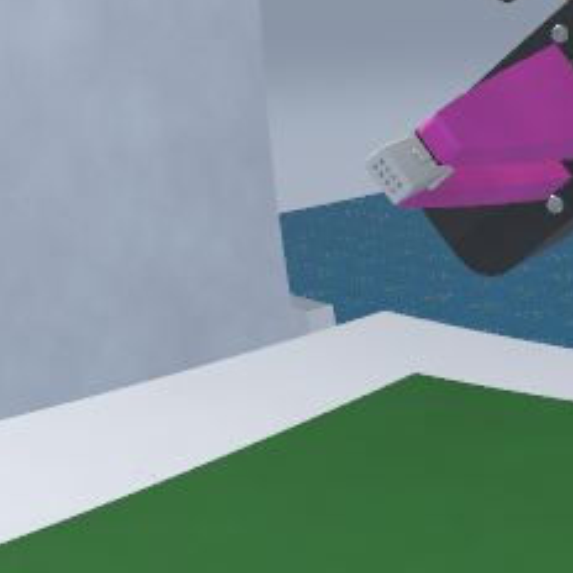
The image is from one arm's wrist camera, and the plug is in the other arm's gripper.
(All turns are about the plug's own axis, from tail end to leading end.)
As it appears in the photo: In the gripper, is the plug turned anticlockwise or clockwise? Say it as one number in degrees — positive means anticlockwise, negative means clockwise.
-0.8

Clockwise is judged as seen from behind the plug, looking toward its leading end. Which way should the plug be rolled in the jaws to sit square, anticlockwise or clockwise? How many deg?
clockwise, 0.8°
